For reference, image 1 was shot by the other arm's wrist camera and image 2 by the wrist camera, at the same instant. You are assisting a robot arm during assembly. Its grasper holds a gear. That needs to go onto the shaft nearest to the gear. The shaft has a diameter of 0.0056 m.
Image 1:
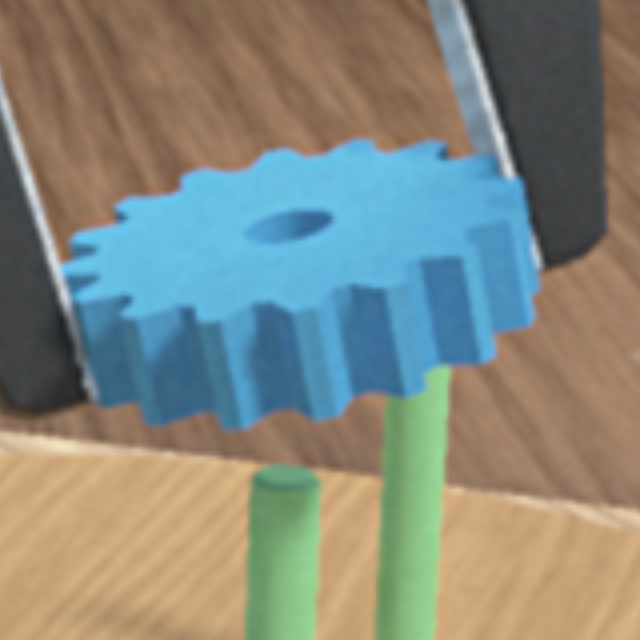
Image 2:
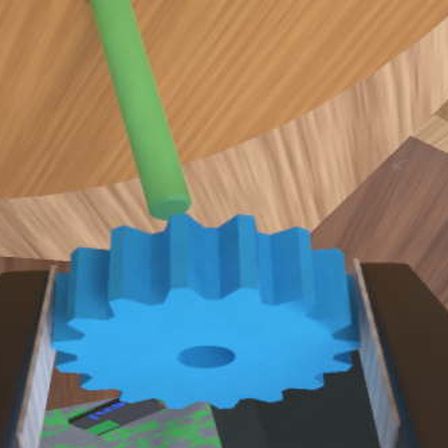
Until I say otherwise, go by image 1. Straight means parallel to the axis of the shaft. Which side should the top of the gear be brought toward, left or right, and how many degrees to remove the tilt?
Right, 13°

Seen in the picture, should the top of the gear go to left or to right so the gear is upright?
right

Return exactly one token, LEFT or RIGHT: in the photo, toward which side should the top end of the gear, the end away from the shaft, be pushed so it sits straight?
RIGHT

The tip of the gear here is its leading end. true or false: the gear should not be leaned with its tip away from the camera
true

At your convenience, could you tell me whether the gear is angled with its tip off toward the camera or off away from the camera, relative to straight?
Away

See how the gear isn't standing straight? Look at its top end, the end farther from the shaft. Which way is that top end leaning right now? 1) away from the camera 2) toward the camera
2

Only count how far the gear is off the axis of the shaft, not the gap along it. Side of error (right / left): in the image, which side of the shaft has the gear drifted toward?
Right

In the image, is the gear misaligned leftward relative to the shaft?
No
